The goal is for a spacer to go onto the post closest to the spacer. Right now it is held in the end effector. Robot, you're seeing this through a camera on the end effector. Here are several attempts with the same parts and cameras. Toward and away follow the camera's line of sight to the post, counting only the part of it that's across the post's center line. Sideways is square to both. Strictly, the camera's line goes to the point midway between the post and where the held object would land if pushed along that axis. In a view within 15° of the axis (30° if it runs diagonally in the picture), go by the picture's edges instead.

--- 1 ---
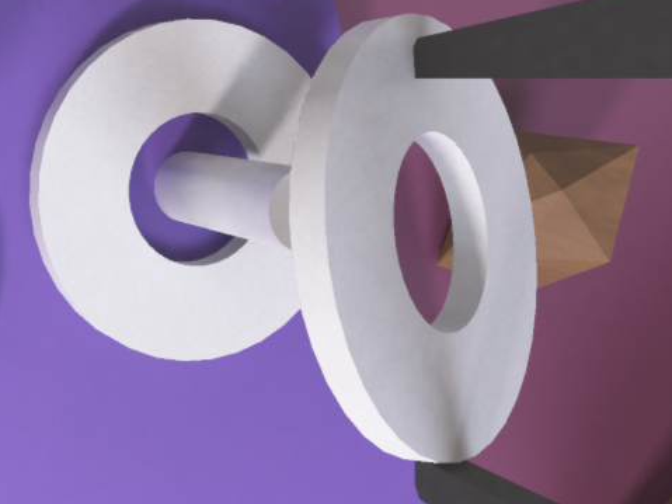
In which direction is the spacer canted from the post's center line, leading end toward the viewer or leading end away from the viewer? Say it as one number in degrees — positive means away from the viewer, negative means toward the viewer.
-24.9
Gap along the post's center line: 11.3 mm

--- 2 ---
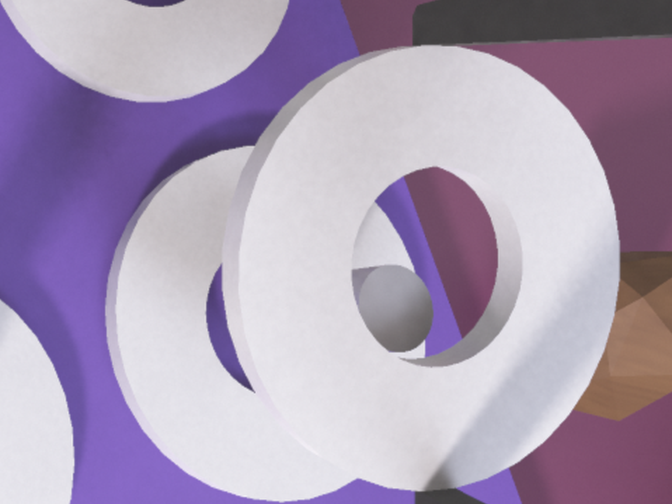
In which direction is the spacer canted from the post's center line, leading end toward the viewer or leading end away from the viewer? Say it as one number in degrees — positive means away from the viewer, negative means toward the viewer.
2.1
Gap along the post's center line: 7.6 mm

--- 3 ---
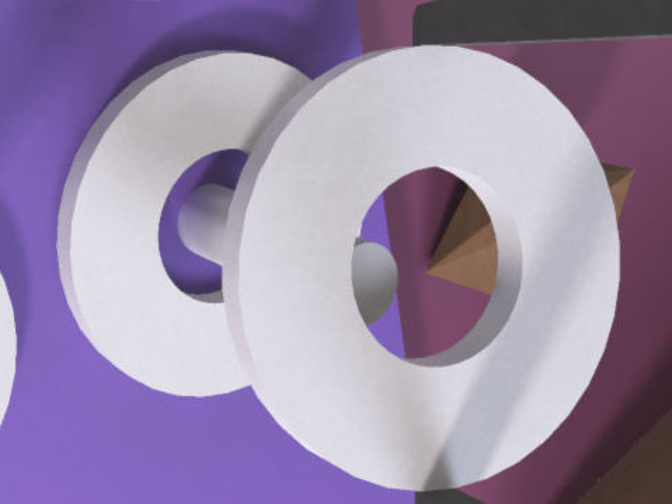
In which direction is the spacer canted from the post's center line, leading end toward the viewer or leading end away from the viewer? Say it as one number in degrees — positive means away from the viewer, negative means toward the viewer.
10.9
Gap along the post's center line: 6.2 mm
